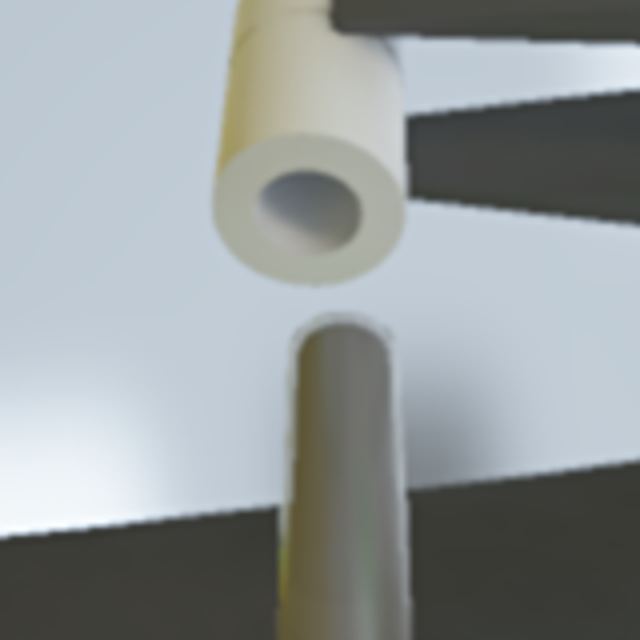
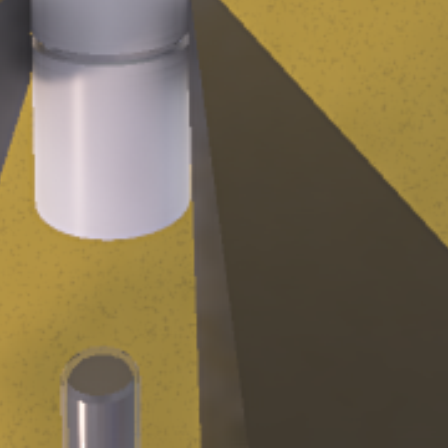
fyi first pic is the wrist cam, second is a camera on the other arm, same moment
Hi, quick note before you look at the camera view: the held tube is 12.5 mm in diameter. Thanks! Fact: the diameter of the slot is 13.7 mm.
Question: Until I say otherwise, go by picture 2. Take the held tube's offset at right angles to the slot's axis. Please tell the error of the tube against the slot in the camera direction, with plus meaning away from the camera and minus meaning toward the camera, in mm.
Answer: -4.7 mm

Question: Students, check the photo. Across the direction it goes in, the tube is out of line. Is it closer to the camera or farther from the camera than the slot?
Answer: Closer

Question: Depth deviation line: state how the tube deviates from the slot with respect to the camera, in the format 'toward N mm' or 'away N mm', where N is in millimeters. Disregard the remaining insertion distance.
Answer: toward 4.7 mm

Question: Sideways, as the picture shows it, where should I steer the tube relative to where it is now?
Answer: Further right

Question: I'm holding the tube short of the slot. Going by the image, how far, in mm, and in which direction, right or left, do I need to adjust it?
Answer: 2.4 mm, right
